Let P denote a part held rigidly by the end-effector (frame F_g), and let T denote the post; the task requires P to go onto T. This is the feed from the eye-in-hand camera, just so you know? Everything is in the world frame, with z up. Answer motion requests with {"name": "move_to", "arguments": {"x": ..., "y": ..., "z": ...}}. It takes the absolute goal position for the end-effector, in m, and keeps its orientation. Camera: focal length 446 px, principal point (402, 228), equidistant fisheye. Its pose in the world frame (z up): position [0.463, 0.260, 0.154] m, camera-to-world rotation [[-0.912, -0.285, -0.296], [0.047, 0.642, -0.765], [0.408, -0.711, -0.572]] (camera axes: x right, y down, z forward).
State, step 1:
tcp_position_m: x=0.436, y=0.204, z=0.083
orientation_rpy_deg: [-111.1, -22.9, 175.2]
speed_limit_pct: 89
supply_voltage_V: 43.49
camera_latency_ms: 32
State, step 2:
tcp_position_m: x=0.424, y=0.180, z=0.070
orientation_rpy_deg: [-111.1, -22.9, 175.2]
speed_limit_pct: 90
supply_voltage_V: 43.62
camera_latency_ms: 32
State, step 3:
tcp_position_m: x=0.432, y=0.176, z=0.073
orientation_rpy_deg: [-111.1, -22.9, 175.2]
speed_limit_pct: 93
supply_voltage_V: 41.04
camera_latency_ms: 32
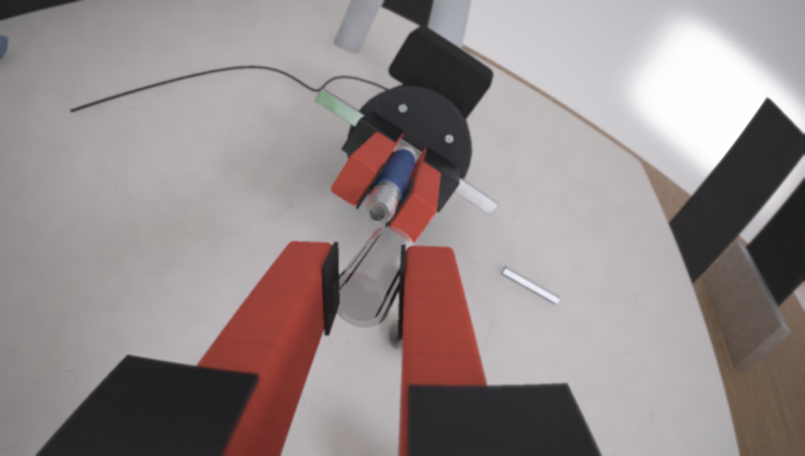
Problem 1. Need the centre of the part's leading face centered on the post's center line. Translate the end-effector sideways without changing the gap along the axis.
{"name": "move_to", "arguments": {"x": 0.440, "y": 0.173, "z": 0.074}}
